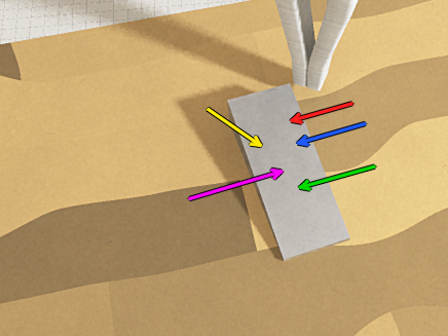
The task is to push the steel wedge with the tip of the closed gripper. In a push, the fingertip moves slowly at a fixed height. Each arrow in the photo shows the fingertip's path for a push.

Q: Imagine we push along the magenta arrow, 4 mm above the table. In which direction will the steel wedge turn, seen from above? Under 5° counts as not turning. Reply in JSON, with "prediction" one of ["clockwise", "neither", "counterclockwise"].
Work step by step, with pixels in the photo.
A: The push goes from (189, 198) to (280, 171).
In the photo, it goes mostly right.
The center of mass is at (279, 153).
The push's line passes below the center of mass.
Pushing right, below the center of mass, turns it counterclockwise.
Answer: {"prediction": "counterclockwise"}
